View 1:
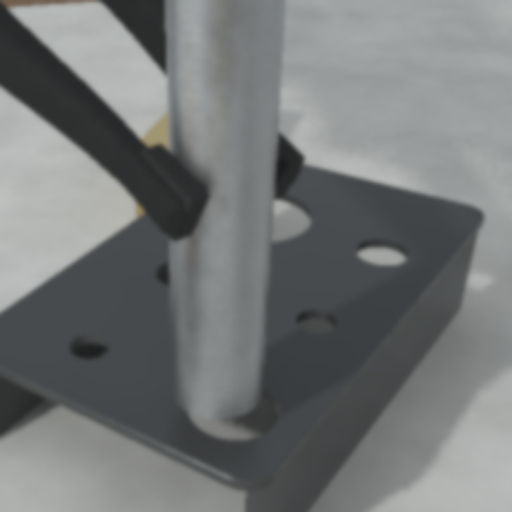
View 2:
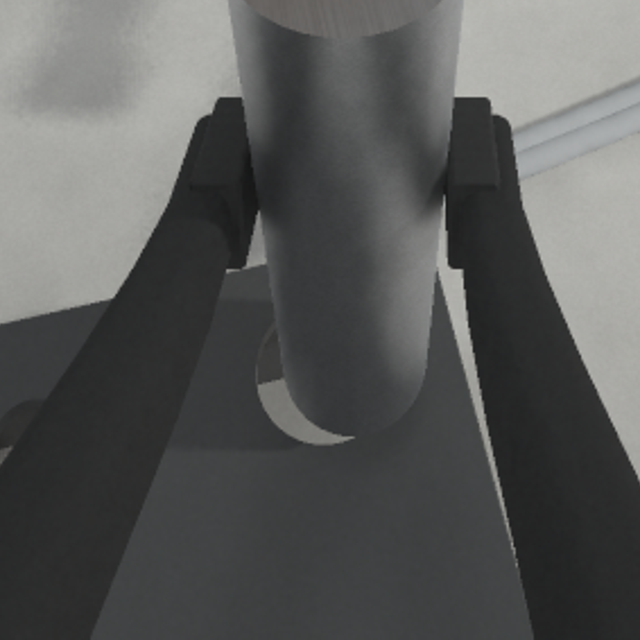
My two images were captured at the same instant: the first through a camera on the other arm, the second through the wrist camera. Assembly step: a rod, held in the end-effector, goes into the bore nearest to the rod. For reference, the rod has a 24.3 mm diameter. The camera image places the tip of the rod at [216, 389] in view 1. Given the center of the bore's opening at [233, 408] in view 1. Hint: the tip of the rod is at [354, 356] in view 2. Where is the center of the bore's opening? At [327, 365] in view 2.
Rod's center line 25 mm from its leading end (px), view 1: [218, 312]
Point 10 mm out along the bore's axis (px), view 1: [234, 380]
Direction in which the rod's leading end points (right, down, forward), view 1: [0.06, 0.83, 0.55]
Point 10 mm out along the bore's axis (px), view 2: [325, 341]
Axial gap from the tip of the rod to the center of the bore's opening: 8.4 mm
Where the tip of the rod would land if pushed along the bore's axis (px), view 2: [355, 376]
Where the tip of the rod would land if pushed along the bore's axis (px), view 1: [215, 413]

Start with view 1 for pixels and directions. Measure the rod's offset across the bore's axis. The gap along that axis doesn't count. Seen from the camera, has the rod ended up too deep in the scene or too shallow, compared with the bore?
Too shallow

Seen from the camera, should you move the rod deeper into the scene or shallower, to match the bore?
Deeper

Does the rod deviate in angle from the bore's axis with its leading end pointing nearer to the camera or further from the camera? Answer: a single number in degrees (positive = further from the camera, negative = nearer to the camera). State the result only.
-1

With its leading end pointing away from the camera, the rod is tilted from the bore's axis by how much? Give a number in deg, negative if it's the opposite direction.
-1

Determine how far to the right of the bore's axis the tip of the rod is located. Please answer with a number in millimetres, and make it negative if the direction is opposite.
-4.7

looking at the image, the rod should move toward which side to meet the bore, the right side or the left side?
the right side

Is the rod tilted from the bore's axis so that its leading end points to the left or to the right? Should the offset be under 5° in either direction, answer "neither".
neither

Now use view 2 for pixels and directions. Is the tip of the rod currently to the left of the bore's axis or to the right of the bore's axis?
Right

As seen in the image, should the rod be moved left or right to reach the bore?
Left

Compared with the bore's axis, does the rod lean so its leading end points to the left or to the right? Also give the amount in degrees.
0°
